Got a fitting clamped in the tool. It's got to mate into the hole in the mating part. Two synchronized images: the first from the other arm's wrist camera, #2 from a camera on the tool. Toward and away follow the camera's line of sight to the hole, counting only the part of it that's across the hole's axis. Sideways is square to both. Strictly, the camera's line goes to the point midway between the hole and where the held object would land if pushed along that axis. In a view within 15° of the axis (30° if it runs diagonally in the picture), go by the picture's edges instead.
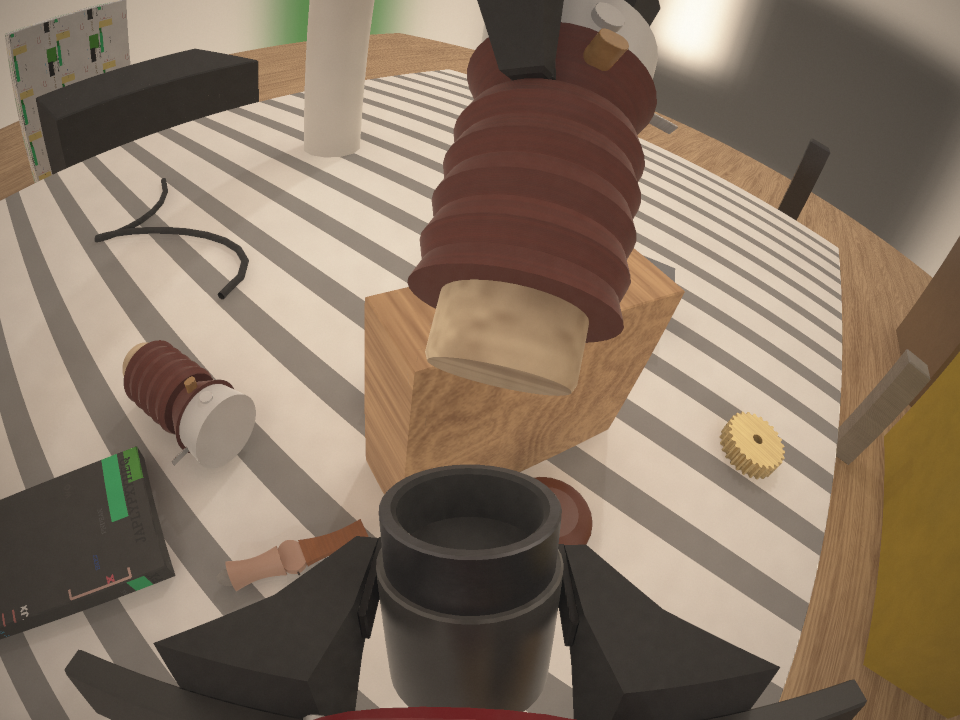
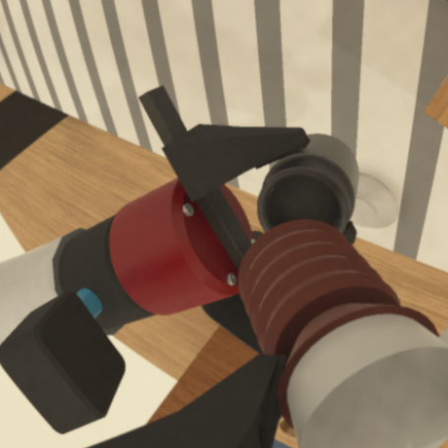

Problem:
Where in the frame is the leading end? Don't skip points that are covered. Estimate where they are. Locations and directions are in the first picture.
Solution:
(499, 377)

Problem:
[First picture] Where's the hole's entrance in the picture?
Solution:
(470, 503)

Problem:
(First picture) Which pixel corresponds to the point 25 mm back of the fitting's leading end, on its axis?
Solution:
(530, 235)

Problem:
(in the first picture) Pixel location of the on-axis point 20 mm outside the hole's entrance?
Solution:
(471, 398)

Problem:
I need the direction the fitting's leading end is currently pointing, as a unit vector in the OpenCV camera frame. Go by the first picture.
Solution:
[-0.23, 0.96, -0.15]

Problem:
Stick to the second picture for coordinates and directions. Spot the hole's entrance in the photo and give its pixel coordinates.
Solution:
(301, 212)

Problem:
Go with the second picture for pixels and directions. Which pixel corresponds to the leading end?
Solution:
(287, 257)

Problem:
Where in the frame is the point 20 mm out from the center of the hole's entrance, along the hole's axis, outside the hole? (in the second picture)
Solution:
(291, 236)

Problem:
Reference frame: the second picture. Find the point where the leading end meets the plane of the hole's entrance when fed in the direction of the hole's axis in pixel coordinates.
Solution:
(300, 225)

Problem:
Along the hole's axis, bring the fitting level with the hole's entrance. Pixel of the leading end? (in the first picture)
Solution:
(494, 512)

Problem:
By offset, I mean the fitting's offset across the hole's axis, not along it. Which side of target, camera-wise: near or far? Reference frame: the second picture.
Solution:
Far.

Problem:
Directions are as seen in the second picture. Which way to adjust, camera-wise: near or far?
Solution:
Near.

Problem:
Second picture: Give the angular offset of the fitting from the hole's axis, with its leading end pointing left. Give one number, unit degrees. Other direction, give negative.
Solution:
+25

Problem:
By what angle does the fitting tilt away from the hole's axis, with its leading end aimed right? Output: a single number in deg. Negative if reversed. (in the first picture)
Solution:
-12

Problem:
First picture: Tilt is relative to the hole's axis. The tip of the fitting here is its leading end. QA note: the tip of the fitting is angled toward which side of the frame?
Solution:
Left

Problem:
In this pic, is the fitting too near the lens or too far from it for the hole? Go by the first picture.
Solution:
Too near
